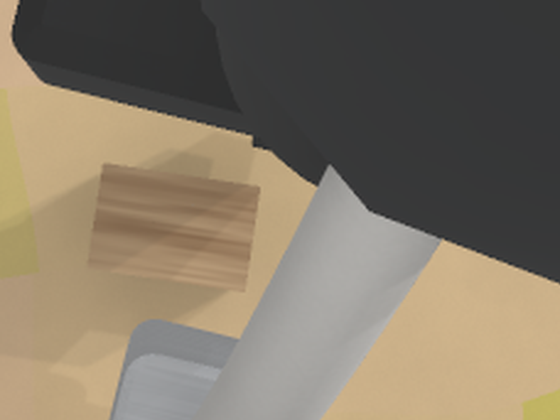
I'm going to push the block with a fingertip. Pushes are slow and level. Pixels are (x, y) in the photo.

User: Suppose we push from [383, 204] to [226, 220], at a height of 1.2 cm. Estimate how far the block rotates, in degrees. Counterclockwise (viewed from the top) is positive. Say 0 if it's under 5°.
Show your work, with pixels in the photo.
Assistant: In the photo, it goes mostly left.
The center of mass is at [173, 227].
The push's line passes through the center of mass.
Pushing left, through the center of mass, slides it with almost no turn.
Answer: 0
